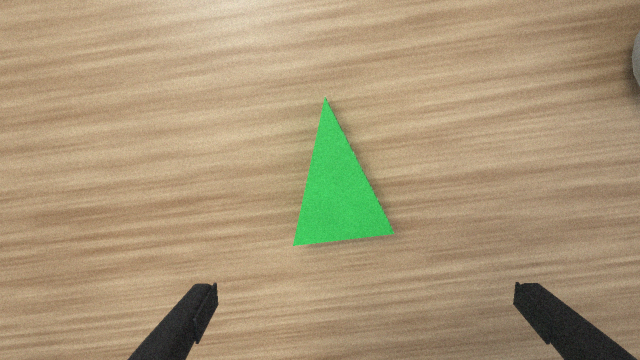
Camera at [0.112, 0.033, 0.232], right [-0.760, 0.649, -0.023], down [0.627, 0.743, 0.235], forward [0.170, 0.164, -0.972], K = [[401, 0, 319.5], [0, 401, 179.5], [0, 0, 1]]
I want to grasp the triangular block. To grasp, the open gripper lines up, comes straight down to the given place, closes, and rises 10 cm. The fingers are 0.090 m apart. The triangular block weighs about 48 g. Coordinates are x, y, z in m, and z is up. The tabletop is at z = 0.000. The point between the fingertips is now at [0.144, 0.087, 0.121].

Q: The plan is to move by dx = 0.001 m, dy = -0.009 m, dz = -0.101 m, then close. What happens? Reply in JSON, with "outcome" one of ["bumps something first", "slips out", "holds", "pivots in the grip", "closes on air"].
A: {"outcome": "holds"}

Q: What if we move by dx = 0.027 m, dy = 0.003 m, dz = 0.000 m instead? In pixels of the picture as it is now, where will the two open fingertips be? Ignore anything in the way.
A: [163, 349] and [446, 350]

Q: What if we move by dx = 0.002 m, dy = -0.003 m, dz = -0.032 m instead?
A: [230, 247] and [466, 246]
